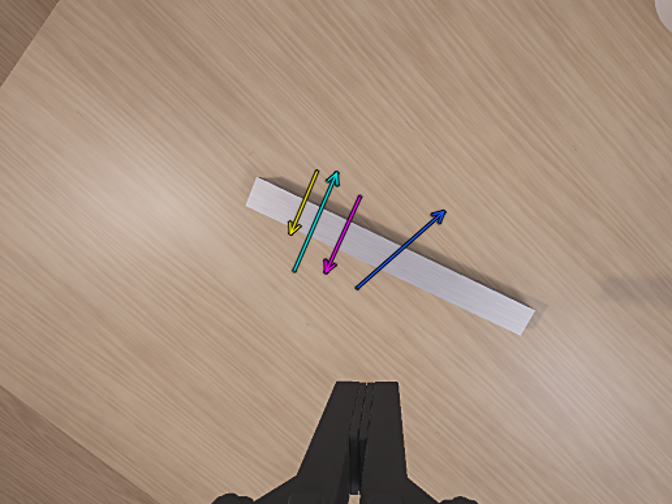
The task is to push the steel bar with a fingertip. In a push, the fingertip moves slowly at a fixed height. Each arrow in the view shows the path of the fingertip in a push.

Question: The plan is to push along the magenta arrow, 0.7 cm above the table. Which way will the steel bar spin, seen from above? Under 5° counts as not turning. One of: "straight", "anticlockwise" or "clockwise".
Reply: anticlockwise
